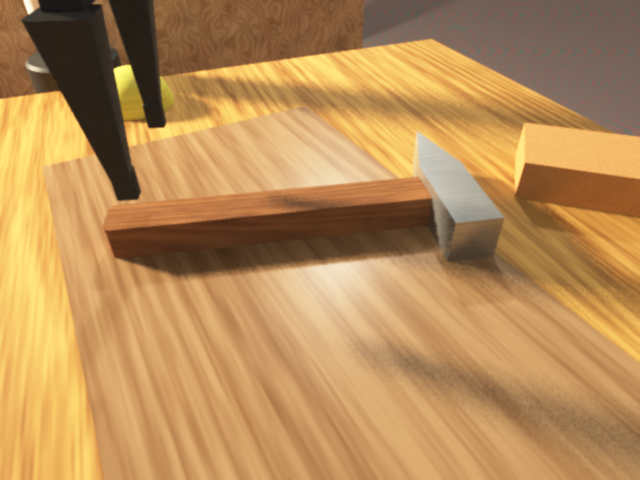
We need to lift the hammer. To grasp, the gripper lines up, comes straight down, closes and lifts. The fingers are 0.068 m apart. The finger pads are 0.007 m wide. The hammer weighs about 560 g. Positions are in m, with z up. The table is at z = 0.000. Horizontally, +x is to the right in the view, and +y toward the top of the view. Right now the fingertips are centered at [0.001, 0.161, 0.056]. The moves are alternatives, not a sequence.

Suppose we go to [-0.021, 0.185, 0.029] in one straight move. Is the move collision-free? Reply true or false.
true

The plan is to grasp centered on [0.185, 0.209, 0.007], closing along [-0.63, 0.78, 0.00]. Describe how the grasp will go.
A finger hits the hammer on the way in.

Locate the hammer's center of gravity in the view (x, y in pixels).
[429, 199]

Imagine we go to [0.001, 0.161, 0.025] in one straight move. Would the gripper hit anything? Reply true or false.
false
